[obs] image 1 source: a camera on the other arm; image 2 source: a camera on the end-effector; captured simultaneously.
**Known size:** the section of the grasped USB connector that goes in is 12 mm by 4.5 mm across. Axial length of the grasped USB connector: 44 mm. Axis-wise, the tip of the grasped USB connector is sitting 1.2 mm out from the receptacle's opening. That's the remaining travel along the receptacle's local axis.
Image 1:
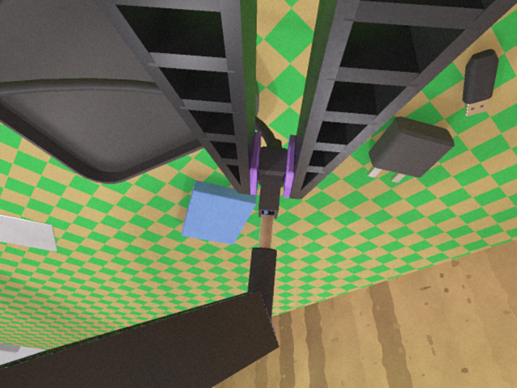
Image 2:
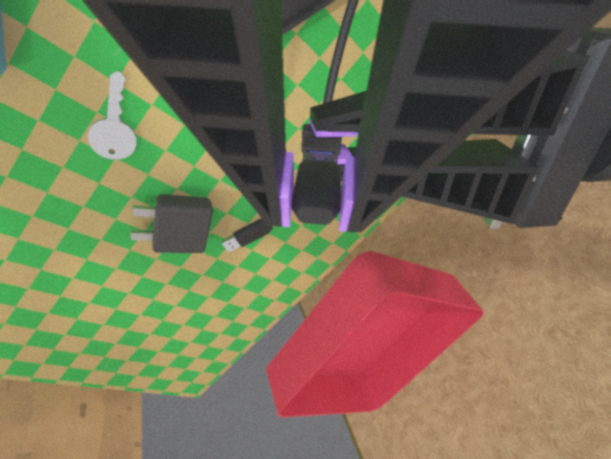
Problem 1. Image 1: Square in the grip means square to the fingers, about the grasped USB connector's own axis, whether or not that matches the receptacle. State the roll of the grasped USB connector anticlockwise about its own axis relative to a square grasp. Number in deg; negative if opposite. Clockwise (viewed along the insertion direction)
0
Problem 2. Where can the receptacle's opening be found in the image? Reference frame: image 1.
[268, 214]
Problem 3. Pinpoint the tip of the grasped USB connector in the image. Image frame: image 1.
[267, 217]
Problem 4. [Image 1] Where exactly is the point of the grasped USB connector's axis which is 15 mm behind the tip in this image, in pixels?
[263, 258]
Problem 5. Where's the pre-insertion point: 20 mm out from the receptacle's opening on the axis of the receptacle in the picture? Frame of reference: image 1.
[263, 268]
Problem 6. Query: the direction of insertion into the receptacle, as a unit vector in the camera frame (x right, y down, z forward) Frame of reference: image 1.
[0.10, -0.96, 0.26]
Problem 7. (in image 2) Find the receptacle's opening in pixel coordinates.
[320, 156]
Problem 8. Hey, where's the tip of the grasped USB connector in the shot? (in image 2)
[320, 157]
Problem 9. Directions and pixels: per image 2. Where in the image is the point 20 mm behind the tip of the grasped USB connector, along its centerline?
[318, 180]
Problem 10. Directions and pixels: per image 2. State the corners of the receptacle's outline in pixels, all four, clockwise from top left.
[305, 150], [335, 152], [334, 162], [305, 160]
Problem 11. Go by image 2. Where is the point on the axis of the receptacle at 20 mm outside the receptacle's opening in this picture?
[318, 179]
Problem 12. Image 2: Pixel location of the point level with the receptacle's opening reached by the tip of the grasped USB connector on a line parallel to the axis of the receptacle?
[320, 156]
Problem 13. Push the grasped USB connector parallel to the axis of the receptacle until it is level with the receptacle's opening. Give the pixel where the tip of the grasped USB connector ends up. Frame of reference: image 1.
[267, 214]
